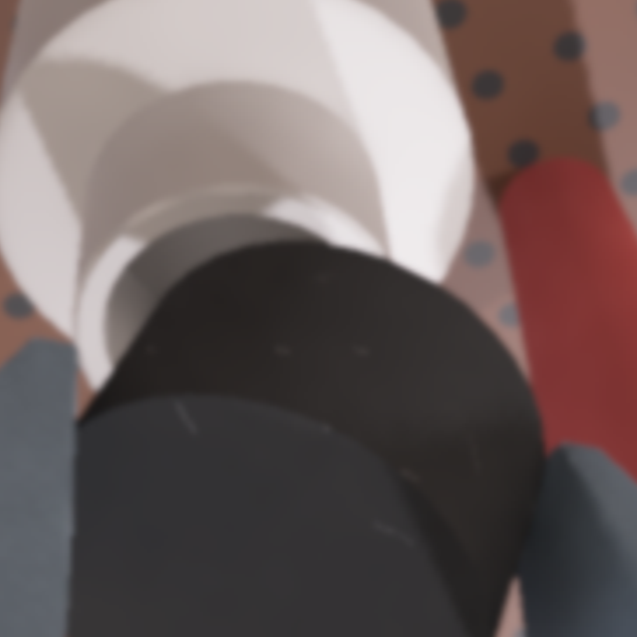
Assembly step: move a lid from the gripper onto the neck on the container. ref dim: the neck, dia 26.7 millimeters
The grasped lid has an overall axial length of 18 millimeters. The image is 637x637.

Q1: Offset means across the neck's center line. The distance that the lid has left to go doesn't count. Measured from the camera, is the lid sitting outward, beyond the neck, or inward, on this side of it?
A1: Inward

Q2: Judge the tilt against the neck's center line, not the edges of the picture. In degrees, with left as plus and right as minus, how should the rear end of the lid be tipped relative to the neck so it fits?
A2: -21.2°

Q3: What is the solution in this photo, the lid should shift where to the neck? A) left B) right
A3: A
